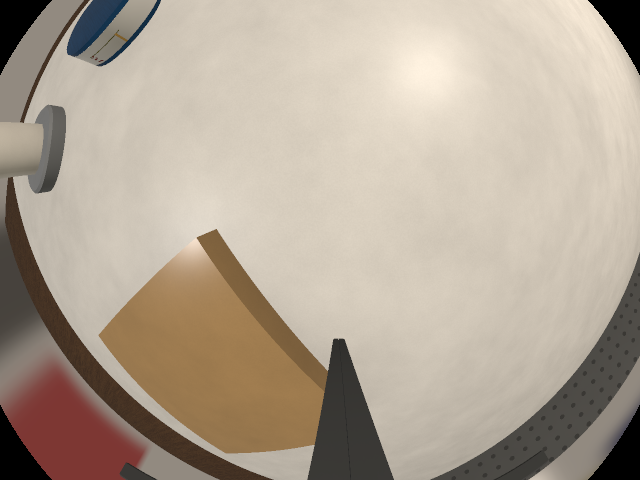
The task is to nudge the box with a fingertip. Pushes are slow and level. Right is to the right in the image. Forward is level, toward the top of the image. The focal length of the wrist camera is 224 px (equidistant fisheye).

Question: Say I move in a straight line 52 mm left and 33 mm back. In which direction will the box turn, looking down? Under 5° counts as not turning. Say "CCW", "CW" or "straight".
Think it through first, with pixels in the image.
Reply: The push goes from (338, 341) to (252, 376).
In the image, it goes mostly left.
The center of mass is at (215, 388).
The push's line passes through the center of mass.
Pushing left, through the center of mass, slides it with almost no turn.
Answer: straight

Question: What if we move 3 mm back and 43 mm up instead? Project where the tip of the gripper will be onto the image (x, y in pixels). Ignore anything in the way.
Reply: (343, 413)

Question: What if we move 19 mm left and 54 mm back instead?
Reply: (305, 400)

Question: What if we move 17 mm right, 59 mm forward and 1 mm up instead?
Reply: (382, 229)

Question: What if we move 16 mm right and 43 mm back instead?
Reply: (360, 390)
